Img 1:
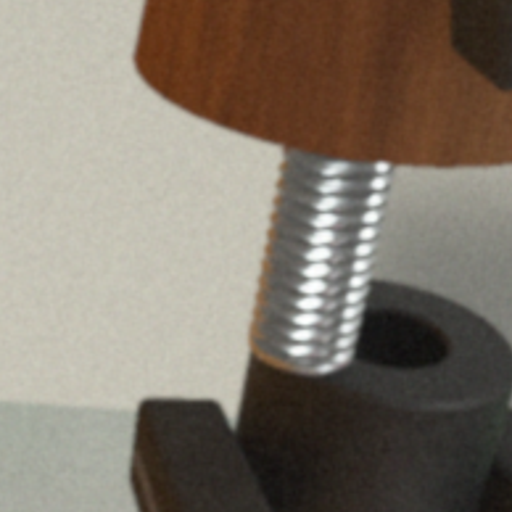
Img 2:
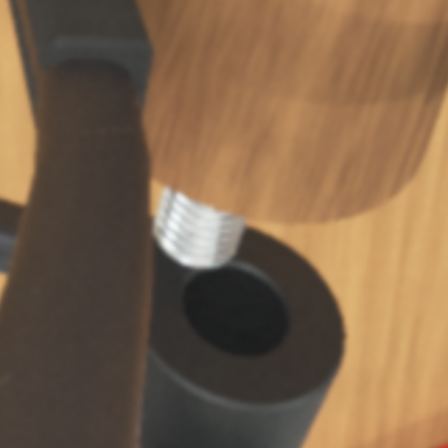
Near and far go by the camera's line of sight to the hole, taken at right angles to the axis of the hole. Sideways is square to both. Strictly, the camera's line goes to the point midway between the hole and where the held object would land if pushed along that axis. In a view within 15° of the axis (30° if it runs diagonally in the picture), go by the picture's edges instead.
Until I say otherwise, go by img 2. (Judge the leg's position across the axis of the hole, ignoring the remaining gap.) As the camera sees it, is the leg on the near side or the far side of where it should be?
the far side

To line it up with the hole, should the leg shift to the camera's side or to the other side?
the camera's side

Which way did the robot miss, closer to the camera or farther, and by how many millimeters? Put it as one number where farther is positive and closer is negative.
+5.8 mm

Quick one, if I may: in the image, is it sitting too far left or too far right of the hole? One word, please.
left
